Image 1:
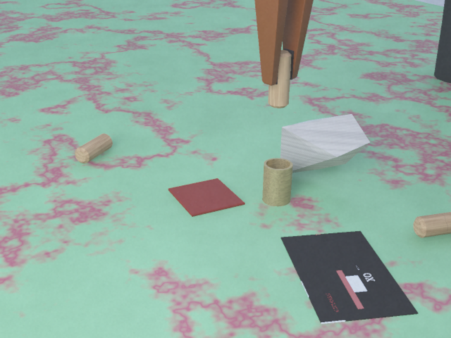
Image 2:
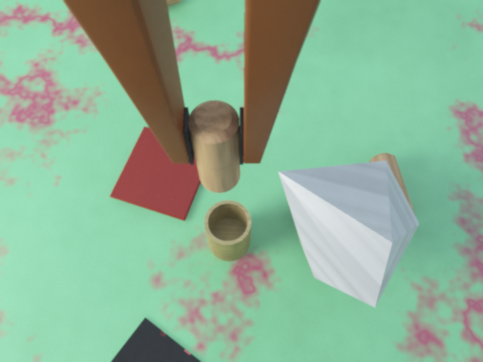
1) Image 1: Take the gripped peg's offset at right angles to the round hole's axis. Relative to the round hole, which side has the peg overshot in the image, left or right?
Left
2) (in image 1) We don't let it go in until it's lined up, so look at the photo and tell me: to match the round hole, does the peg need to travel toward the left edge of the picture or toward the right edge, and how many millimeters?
Toward the right edge, 2.1 mm
